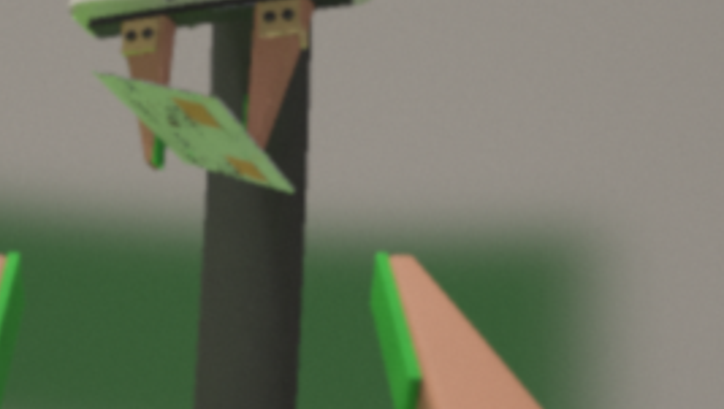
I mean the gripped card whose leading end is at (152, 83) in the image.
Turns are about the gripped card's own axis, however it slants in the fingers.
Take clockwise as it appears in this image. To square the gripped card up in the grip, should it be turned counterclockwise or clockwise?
counterclockwise
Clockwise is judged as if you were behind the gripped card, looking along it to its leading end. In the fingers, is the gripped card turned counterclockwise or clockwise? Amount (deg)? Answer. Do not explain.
19° counterclockwise
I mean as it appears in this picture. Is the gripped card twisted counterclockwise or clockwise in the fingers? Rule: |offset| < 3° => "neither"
clockwise
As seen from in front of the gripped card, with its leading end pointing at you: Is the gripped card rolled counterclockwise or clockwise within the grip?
clockwise
